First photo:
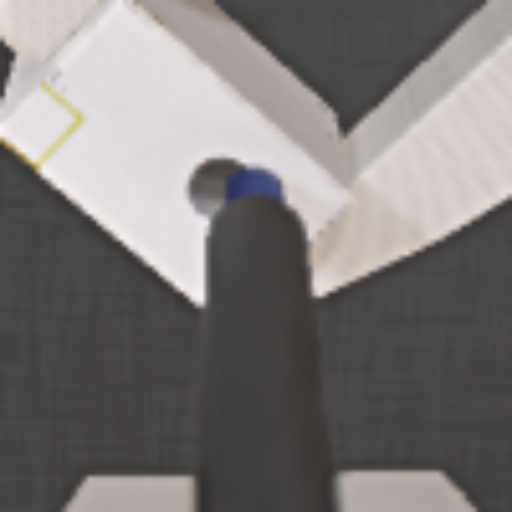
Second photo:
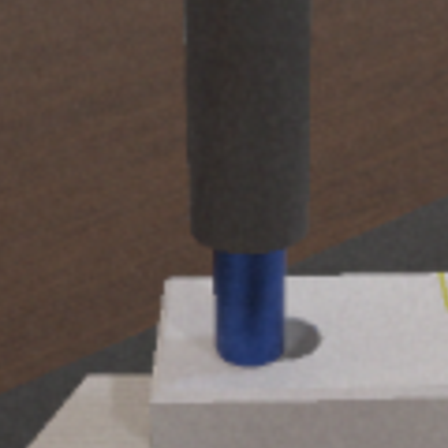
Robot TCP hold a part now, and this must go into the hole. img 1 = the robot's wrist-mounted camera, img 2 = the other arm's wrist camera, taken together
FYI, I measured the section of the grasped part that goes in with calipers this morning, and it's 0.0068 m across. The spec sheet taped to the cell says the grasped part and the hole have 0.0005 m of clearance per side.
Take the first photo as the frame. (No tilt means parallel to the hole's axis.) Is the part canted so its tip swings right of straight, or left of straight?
Right
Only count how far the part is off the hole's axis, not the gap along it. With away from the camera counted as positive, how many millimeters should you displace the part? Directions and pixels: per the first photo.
-0.7 mm
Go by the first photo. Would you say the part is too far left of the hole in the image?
No
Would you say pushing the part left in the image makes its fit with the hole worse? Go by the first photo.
No
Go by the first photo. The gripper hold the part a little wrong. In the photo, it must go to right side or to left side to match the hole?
Left side
